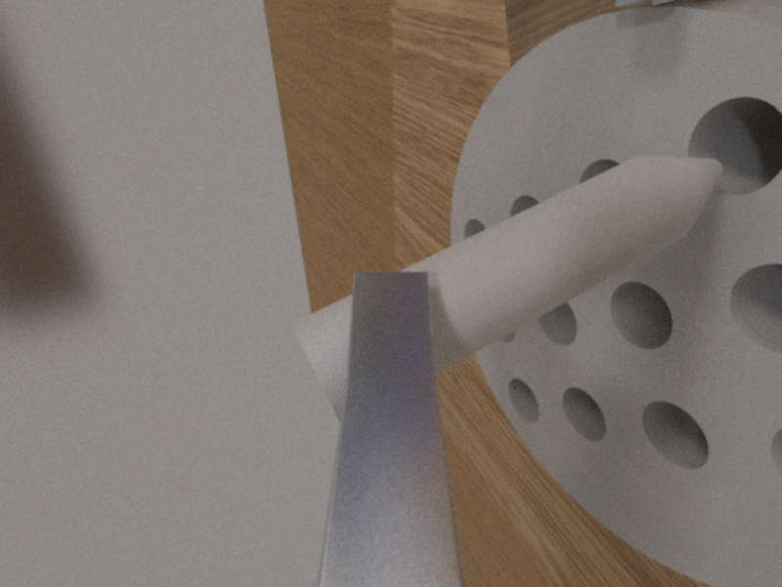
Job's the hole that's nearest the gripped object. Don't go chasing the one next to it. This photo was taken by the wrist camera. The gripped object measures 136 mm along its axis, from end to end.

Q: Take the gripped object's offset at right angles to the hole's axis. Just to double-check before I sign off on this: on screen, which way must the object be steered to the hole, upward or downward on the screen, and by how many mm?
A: Upward, 5 mm
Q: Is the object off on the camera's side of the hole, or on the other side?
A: the other side
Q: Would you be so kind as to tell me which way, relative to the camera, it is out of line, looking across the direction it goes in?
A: Away from the camera
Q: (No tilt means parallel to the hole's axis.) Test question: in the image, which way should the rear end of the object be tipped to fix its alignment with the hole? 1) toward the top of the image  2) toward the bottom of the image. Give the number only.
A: 1
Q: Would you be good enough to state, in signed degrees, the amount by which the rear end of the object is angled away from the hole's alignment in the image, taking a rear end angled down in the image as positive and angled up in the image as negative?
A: +10°
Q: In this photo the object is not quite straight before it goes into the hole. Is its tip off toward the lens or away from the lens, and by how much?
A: Toward the lens, 6°
